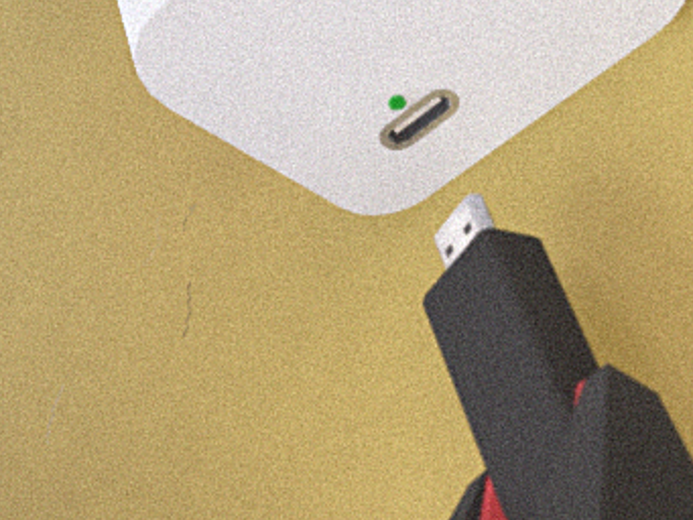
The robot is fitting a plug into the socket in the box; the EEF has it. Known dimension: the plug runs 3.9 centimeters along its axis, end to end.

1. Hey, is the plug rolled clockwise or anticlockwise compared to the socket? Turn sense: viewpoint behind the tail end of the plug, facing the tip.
Anticlockwise
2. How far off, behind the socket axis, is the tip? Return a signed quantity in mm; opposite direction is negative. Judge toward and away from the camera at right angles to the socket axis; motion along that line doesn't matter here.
-0.6
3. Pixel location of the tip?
(457, 217)
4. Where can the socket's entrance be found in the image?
(419, 120)
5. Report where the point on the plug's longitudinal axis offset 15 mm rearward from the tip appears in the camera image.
(505, 330)
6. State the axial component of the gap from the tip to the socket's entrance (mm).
14.8
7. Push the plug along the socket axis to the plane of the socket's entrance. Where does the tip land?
(415, 117)
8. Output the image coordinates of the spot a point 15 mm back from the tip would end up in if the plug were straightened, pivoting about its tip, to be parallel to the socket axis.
(505, 330)
